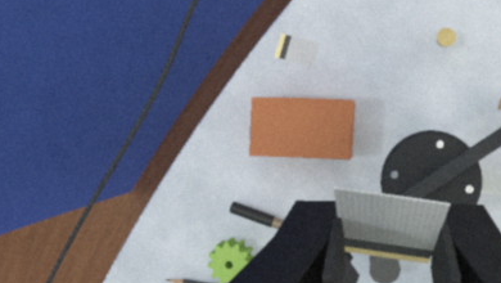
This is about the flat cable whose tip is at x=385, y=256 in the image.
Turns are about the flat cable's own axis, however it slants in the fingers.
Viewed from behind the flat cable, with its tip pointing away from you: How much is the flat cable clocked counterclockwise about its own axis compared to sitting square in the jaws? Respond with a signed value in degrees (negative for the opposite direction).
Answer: -7
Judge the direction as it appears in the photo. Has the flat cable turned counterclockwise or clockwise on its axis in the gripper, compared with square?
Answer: Clockwise
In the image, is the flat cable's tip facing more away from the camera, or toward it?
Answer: Away
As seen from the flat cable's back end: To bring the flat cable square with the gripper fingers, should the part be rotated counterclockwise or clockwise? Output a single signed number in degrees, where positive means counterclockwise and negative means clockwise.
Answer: 7
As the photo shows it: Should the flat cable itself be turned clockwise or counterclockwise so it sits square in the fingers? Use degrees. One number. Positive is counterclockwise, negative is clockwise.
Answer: 7
